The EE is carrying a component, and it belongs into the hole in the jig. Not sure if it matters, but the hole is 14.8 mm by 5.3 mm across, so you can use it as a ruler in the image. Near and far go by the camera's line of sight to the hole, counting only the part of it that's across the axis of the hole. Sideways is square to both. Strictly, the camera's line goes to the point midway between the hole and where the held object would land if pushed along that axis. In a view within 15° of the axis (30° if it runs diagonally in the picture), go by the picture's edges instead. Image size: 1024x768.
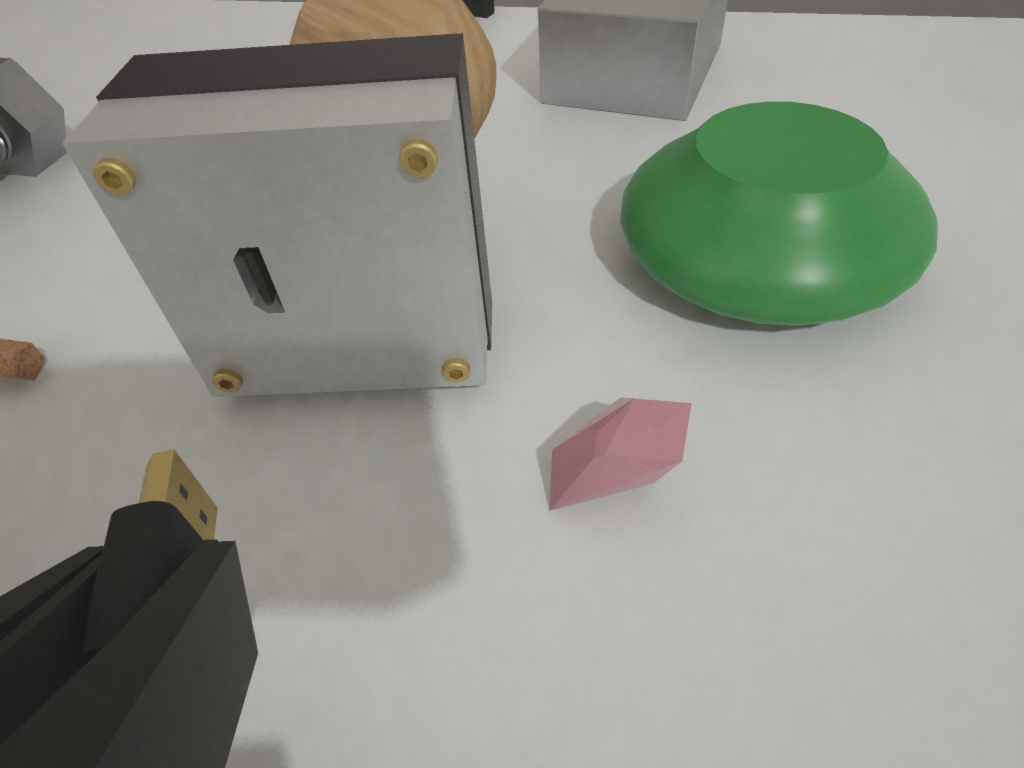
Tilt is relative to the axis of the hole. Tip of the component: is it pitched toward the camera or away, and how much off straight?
Away, 6°
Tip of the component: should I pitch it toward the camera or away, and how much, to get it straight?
Toward, 6°
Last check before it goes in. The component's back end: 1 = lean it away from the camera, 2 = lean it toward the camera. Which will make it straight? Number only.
1
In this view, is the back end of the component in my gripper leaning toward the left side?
No
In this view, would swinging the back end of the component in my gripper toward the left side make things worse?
No
